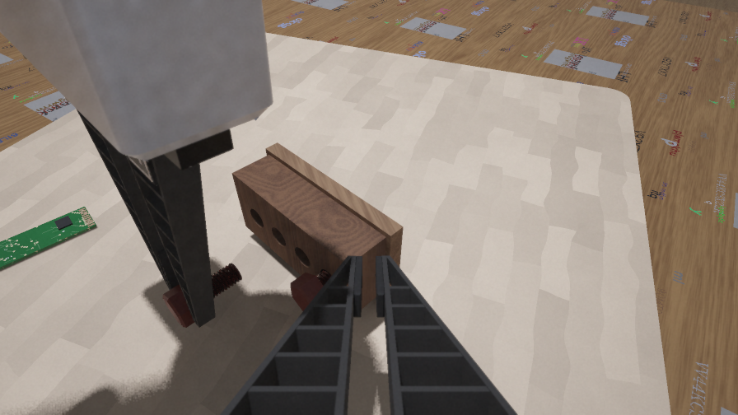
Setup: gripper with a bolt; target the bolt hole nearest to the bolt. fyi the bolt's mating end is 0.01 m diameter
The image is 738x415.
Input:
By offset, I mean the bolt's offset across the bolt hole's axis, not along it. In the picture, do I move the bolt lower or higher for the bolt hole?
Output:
Move it higher in the picture.
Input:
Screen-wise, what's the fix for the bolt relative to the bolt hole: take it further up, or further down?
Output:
Take it further up on the screen.
